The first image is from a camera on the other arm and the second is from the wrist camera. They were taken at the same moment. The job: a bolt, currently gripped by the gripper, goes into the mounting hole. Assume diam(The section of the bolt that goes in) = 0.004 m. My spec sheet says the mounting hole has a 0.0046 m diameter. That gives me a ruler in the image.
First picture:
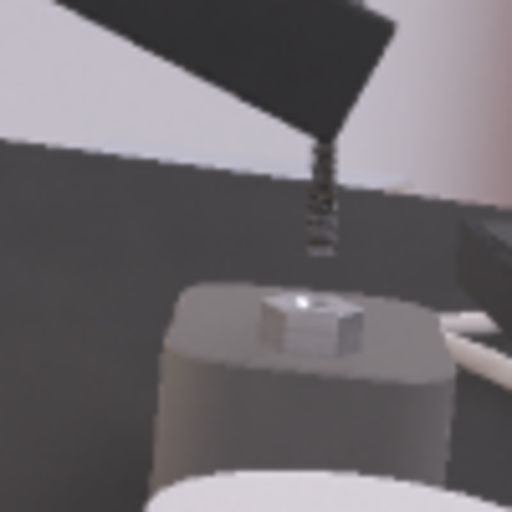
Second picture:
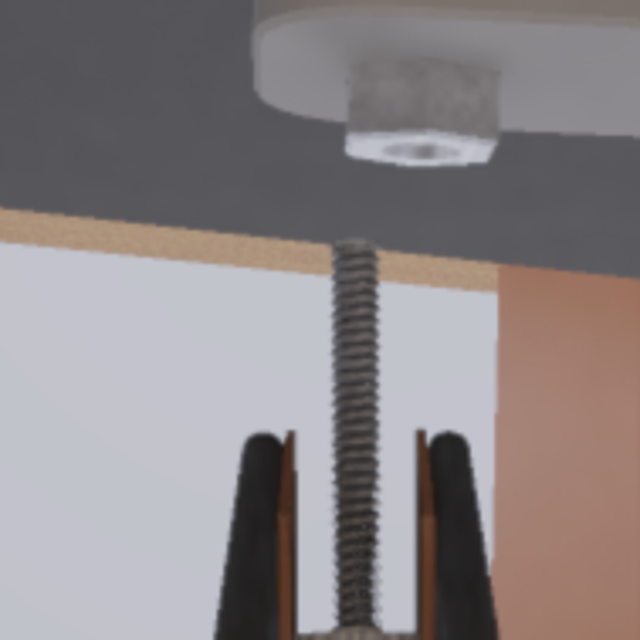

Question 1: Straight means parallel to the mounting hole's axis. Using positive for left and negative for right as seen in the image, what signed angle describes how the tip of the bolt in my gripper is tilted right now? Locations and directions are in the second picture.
2.5°
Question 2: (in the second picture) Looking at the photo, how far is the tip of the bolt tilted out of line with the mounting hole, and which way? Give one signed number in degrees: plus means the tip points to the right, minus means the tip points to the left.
-2.5°
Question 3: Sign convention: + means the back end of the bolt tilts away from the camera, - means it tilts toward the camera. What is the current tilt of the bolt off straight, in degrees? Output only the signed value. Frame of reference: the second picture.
-4.0
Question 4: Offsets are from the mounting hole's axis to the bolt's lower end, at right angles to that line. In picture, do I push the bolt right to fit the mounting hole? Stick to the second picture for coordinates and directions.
Yes
